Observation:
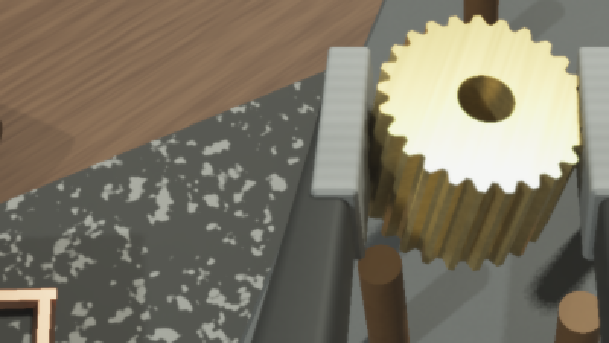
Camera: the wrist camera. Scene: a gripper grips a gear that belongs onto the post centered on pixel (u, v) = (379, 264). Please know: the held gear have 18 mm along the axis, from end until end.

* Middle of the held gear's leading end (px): [456, 182]
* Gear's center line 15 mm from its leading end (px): [480, 114]
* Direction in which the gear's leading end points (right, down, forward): [-0.20, 0.61, 0.76]
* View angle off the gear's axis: 35°
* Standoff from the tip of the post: 17 mm
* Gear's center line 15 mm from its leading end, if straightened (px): [455, 112]
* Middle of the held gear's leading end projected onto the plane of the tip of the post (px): [457, 248]
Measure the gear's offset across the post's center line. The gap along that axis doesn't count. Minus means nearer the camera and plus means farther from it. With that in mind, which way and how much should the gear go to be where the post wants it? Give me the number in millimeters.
-2 mm
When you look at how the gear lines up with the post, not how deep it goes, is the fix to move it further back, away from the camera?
No
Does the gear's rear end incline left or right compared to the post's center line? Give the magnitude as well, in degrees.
Right, 12°
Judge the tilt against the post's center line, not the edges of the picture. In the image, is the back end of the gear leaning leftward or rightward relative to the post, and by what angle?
Rightward, 12°
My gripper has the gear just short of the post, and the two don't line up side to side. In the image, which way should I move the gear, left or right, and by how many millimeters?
Left, 11 mm
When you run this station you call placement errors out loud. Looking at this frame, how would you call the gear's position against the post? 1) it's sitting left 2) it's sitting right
2
